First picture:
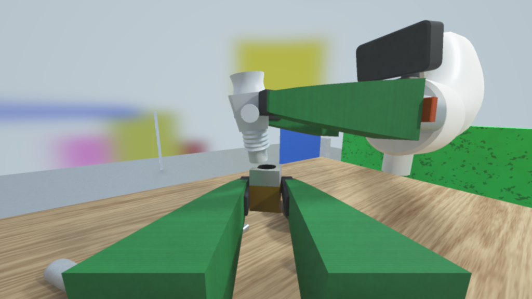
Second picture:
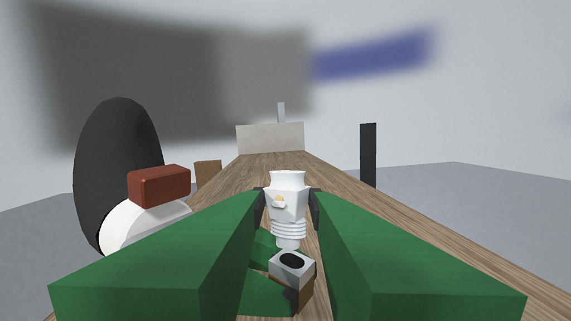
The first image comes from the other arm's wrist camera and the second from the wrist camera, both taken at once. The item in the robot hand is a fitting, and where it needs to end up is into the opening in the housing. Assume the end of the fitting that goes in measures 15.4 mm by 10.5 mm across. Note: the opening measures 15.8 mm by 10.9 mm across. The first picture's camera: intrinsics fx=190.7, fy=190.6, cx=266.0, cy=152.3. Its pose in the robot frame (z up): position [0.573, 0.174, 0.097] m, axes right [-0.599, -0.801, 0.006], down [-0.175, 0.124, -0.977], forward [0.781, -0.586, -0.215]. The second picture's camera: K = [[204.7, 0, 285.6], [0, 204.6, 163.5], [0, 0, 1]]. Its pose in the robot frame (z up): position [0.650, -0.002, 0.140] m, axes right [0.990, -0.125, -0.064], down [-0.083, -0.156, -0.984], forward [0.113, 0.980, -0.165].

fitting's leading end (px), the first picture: [258, 159]
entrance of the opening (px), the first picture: [266, 166]
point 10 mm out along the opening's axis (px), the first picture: [267, 150]
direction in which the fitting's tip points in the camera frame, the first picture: [0.12, 0.97, 0.22]
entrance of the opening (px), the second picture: [291, 260]
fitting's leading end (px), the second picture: [287, 245]
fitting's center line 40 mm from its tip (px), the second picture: [287, 181]
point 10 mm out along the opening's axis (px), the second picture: [292, 245]
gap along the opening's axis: 5.1 mm
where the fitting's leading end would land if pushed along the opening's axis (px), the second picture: [287, 252]
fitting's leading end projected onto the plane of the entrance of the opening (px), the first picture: [258, 168]
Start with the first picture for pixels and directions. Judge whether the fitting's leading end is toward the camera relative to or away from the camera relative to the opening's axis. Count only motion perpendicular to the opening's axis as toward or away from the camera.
toward
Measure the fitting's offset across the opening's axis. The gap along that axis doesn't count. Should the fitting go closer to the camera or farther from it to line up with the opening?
Farther
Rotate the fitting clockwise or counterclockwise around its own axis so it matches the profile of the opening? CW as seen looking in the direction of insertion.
clockwise
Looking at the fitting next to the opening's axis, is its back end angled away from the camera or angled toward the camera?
toward
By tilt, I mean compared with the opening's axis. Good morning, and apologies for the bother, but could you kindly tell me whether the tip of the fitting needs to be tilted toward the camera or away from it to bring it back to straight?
Toward
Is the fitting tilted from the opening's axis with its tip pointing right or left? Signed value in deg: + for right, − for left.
8
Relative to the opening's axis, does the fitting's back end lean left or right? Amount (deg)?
left, 8°
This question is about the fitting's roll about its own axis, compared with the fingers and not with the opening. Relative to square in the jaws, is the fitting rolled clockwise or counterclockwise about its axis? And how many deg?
clockwise, 29°
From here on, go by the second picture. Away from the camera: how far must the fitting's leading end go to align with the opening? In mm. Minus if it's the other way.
-6.8
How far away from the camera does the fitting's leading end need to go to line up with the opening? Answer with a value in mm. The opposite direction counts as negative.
-6.8
